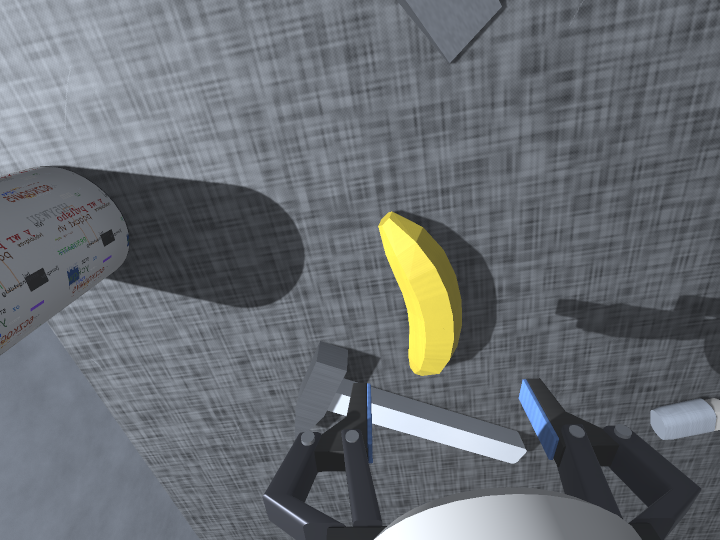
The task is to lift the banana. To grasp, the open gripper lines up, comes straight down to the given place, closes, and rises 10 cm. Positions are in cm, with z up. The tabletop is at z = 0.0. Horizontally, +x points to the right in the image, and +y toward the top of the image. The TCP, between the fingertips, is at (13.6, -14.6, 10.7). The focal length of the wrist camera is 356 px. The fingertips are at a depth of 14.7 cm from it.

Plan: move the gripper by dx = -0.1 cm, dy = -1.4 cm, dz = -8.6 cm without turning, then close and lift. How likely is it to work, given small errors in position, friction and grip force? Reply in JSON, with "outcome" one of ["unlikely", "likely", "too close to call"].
{"outcome": "too close to call"}

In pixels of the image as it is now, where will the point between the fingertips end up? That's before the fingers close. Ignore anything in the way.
(414, 305)

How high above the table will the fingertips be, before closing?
2.0 cm

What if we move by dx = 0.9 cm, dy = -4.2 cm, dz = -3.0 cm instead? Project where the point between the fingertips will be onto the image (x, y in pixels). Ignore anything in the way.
(442, 405)

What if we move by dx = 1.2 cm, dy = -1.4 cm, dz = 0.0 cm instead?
(469, 414)
